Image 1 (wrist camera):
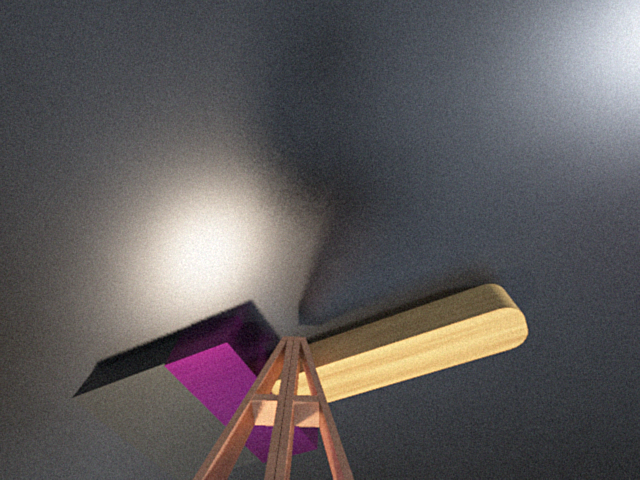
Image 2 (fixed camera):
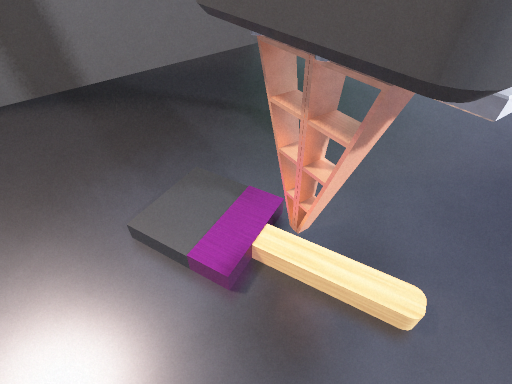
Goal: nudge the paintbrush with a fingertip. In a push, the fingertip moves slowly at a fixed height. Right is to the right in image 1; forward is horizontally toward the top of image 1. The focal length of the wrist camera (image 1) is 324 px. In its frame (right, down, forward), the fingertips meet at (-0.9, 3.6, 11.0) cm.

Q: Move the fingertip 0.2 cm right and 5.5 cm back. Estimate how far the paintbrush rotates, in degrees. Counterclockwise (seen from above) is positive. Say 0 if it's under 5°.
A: -36

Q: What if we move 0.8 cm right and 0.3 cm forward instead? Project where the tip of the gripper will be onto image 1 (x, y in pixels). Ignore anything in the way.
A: (319, 337)
